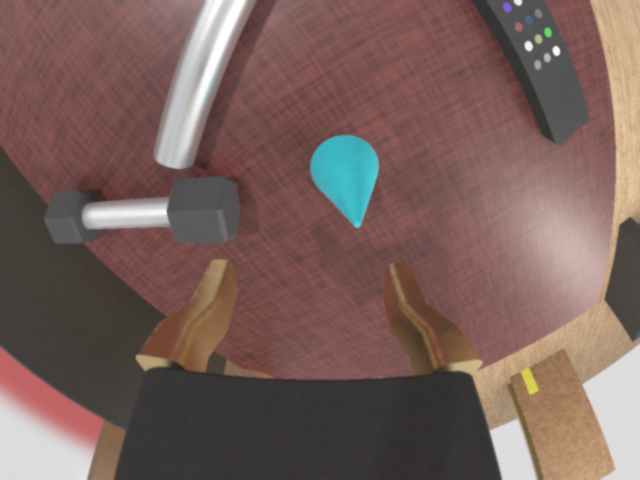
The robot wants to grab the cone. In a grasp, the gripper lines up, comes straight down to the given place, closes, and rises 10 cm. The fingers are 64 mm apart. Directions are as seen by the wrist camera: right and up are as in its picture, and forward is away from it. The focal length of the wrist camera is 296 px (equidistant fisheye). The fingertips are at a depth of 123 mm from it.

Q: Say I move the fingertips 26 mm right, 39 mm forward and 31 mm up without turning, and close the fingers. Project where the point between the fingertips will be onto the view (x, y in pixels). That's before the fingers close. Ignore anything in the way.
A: (360, 213)

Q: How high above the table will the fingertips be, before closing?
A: 70 mm

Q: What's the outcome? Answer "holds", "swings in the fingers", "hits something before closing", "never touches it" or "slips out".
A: holds

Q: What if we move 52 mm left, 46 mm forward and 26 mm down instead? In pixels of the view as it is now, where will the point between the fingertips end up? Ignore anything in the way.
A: (227, 310)

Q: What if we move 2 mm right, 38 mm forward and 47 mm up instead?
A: (316, 184)
